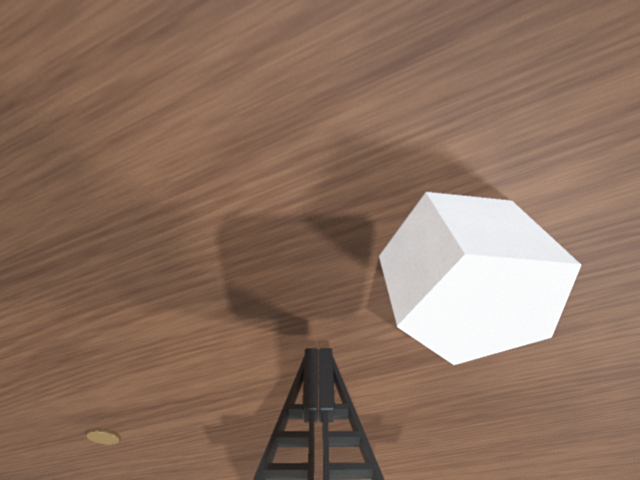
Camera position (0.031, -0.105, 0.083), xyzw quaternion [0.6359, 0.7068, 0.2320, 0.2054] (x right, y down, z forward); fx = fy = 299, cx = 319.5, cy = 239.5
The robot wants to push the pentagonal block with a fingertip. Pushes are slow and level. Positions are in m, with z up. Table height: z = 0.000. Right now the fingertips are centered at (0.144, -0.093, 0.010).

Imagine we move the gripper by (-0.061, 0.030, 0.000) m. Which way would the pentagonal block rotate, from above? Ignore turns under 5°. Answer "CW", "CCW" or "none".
CW

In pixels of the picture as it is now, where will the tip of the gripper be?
(437, 247)

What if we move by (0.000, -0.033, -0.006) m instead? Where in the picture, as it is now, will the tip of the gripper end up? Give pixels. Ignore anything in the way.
(241, 337)

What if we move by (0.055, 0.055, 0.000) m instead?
(408, 419)
